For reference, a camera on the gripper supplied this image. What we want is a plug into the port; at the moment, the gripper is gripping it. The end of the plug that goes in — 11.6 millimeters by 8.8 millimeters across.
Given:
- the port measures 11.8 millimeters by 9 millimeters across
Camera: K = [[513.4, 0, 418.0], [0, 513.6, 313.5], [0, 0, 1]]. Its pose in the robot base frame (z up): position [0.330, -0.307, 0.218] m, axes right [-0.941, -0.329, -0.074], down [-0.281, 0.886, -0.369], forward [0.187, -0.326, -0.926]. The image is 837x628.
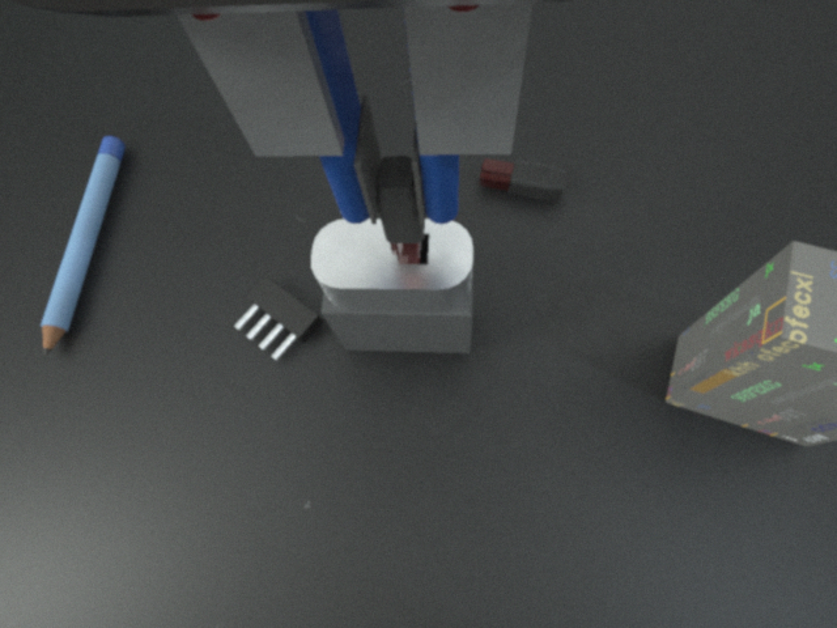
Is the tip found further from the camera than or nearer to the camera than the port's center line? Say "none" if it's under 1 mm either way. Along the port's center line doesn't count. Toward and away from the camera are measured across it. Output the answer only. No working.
nearer
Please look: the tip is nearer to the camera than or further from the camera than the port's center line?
nearer
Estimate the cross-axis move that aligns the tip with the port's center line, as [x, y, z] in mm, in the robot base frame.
[-1.8, -2.5, 0.0]
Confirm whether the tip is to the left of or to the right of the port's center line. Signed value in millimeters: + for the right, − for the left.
-2.7
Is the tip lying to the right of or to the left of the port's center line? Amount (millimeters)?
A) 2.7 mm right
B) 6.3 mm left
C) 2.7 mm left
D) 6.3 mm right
C
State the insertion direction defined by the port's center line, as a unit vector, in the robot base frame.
[0.00, 0.00, -1.00]
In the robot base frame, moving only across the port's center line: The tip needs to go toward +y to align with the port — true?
no
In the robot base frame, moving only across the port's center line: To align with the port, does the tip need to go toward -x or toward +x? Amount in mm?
-x, 1.8 mm
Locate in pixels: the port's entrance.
(418, 248)
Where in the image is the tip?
(410, 248)
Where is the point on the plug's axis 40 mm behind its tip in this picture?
(396, 172)
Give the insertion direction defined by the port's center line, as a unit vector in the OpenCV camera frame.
[0.07, 0.37, 0.93]
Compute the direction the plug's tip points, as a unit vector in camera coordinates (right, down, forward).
[0.07, 0.37, 0.93]
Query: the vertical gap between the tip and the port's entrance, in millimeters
3.4 mm
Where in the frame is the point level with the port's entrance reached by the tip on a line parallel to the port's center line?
(411, 253)
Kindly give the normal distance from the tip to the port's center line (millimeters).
3.1 mm
